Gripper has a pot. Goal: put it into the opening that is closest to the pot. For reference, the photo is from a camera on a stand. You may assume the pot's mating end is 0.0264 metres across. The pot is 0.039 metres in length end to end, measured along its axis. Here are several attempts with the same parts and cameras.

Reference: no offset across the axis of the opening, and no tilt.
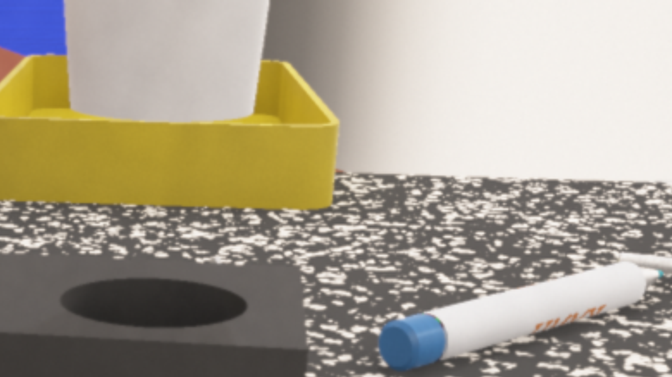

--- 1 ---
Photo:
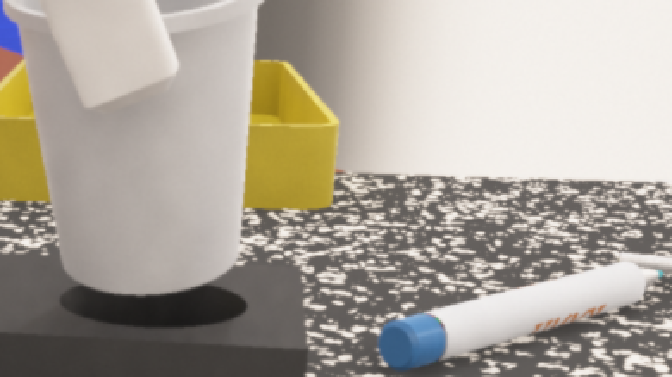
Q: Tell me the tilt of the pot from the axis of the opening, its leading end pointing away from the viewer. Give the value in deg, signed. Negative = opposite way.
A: +13

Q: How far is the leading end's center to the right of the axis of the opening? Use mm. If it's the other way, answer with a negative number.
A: -0.8
